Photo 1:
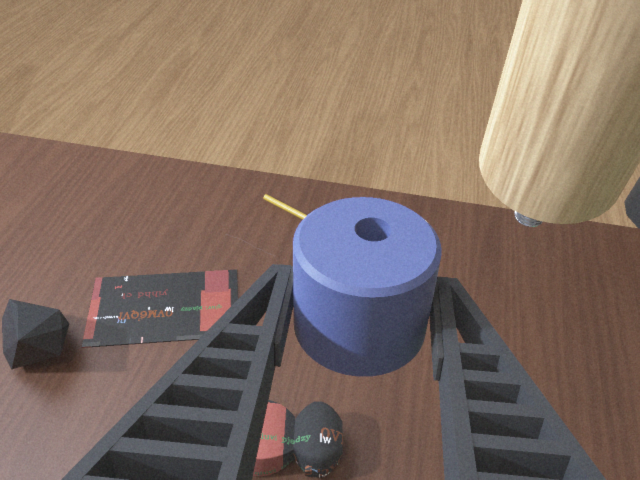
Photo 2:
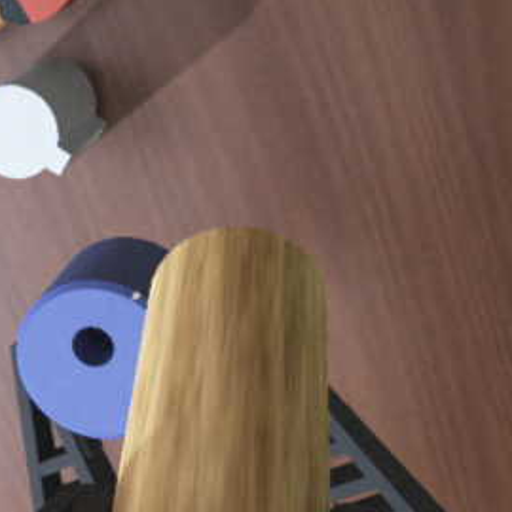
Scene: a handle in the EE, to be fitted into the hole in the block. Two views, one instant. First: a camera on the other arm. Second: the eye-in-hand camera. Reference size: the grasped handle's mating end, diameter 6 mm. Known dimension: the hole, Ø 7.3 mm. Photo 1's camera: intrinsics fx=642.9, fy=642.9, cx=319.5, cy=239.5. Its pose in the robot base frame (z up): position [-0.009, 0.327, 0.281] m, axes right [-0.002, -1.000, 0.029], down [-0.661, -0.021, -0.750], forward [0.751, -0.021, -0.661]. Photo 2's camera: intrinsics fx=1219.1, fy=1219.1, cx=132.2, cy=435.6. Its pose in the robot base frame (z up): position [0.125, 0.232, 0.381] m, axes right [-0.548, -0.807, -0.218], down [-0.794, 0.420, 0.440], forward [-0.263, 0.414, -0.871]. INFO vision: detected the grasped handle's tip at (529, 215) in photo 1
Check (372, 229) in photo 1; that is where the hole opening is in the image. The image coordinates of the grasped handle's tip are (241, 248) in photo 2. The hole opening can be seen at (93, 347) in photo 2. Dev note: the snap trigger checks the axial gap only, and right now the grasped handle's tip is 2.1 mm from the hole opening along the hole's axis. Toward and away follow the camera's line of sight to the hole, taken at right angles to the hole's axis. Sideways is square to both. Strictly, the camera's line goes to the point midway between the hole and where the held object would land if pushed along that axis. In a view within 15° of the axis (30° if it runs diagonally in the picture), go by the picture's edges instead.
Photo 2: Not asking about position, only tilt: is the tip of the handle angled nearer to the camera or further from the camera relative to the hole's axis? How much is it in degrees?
nearer, 9°

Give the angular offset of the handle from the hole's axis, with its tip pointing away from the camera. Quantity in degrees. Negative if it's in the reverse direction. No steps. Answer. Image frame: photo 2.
-9

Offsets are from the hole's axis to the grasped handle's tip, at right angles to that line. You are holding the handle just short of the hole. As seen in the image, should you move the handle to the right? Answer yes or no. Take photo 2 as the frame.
No

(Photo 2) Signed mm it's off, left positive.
-12.5 mm

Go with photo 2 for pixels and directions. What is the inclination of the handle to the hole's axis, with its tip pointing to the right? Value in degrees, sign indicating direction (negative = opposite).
-12

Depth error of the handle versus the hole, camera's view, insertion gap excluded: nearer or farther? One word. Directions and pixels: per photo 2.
nearer
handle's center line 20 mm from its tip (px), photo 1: (558, 147)
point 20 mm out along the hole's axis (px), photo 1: (381, 143)
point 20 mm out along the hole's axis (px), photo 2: (59, 397)
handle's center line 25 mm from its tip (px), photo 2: (234, 344)
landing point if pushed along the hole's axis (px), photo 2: (243, 243)
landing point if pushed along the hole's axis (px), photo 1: (526, 223)
